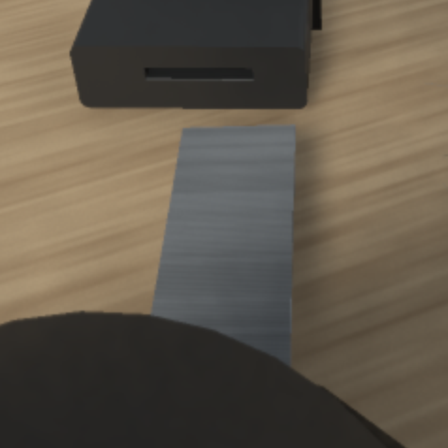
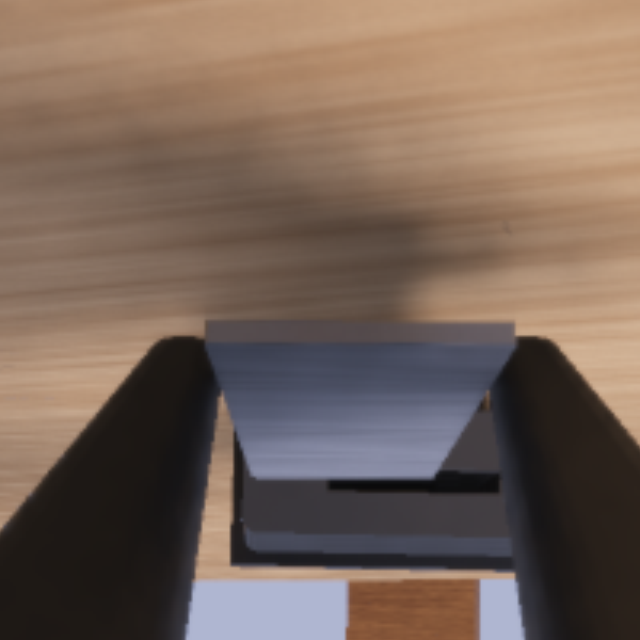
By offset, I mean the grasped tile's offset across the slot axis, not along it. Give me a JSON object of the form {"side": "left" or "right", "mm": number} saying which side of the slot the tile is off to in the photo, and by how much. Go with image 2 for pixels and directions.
{"side": "left", "mm": 13}
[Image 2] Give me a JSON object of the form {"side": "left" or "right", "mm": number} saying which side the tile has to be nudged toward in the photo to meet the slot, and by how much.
{"side": "right", "mm": 13}
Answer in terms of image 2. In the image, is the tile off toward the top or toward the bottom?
Bottom
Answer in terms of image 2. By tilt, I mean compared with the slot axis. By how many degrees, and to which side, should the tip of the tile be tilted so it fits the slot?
2° to the left
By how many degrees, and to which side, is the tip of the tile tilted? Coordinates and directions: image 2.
2° to the right
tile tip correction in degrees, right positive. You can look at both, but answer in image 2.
-2
